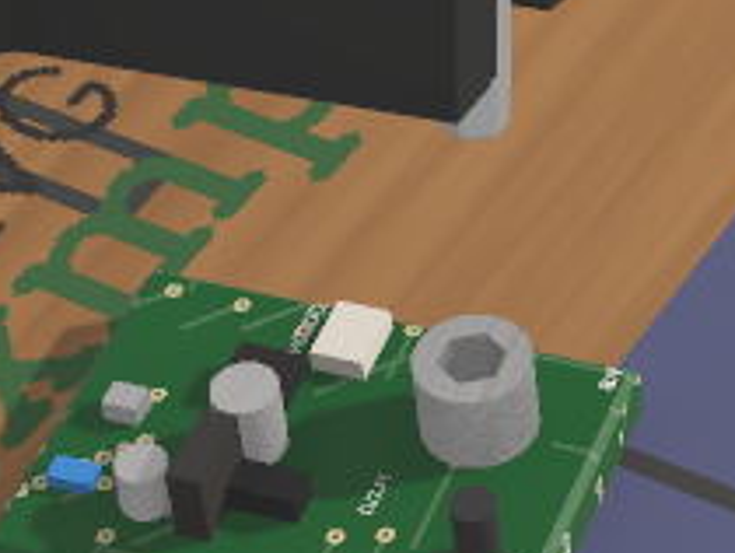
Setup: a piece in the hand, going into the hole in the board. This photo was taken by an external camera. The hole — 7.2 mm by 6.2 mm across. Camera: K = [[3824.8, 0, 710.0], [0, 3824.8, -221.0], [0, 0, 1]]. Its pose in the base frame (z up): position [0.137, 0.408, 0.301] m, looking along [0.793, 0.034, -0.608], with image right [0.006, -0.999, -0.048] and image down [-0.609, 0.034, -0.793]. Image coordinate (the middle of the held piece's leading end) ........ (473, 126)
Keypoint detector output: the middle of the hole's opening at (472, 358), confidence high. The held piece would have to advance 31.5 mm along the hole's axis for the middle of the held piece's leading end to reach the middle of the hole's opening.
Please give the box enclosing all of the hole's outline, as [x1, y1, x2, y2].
[438, 333, 505, 382]
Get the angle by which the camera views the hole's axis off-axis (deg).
44°
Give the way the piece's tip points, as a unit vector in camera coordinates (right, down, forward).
[-0.03, 0.92, 0.39]
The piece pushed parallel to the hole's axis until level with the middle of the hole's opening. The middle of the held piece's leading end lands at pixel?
(500, 360)
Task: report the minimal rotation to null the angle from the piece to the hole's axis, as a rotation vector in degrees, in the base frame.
[-4, -15, 0]
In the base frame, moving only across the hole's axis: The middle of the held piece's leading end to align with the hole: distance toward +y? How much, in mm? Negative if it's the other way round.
2.9
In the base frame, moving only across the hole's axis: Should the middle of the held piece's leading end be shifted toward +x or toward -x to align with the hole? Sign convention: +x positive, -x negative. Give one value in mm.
0.4
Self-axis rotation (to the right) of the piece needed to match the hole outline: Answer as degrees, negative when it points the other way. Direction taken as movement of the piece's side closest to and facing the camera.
0
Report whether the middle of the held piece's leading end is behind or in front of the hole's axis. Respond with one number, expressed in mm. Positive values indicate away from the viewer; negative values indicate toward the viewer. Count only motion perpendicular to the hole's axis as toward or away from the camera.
-0.8
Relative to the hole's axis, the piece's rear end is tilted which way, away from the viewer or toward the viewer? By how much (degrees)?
Away, 14°
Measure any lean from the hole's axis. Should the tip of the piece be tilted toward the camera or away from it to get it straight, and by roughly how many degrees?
Away from the camera, 14°
